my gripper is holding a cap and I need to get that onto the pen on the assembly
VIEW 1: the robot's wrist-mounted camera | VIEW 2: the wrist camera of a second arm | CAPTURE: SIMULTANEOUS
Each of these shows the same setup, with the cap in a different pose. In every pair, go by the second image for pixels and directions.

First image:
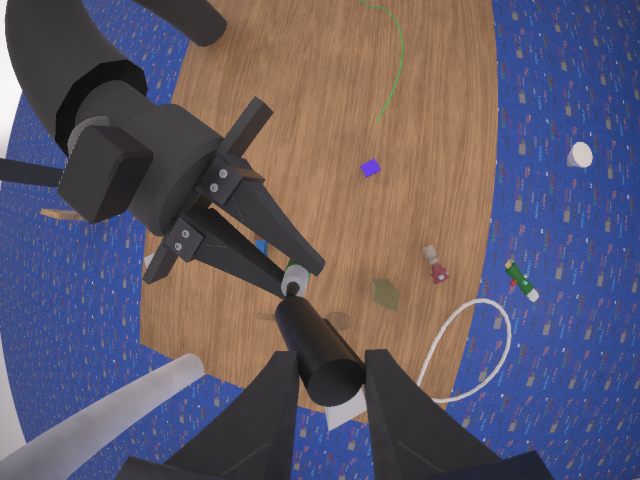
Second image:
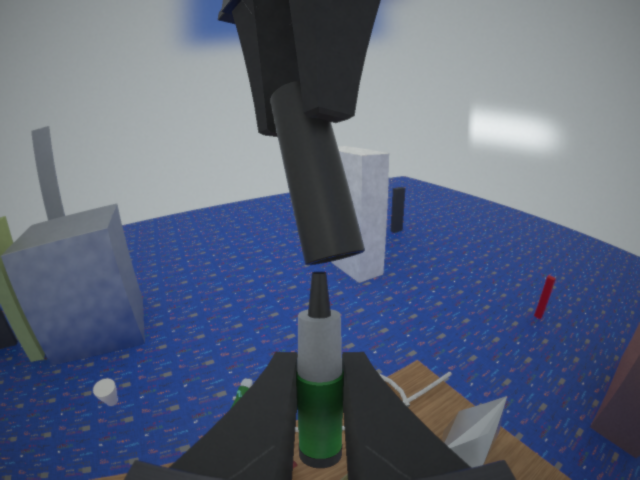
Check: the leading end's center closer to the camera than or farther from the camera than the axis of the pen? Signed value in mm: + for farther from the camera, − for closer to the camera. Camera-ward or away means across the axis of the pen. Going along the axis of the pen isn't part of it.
5

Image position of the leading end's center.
[335, 258]

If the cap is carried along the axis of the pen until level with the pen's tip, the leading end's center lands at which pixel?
[335, 268]

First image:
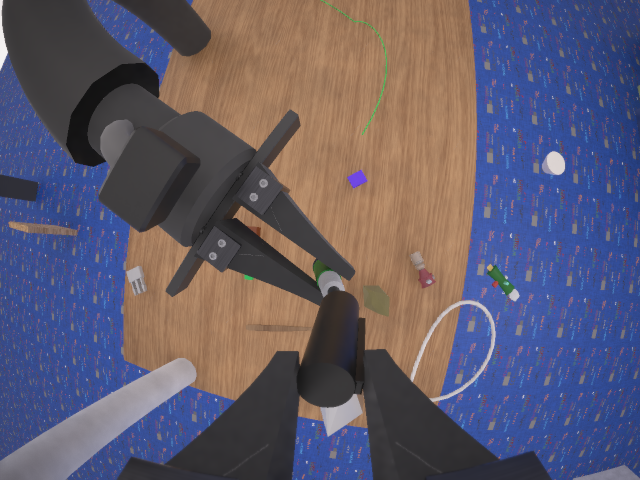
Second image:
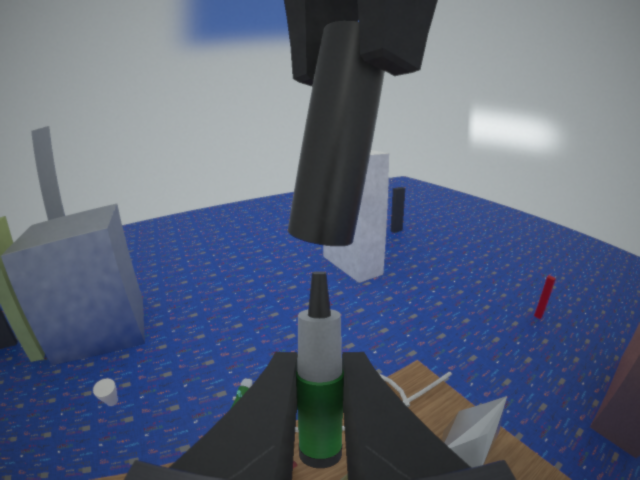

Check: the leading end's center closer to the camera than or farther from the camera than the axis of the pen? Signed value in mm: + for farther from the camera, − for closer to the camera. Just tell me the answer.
0

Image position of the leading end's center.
[320, 236]

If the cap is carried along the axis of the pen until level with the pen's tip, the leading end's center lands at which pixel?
[320, 272]

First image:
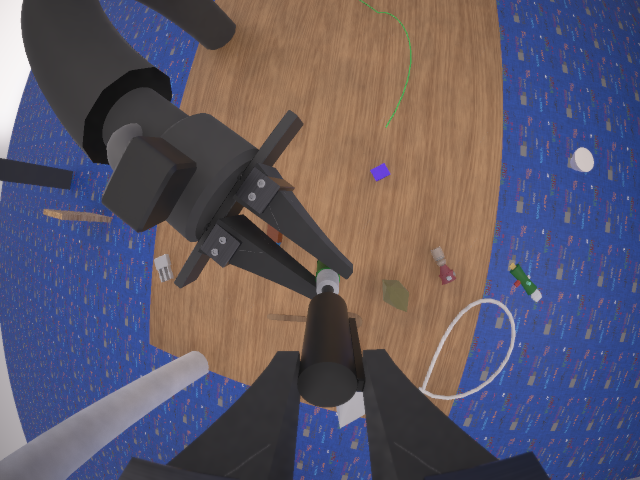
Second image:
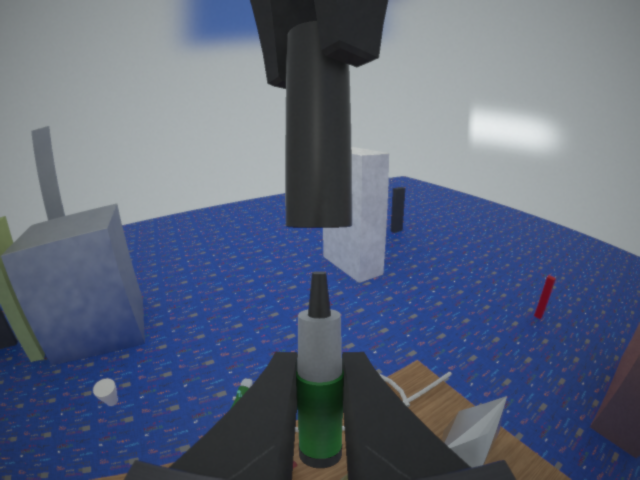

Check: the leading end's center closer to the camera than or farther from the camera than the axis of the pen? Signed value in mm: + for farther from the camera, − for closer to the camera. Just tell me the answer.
0

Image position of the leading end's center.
[318, 226]

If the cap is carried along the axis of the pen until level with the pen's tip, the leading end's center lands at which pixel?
[319, 272]
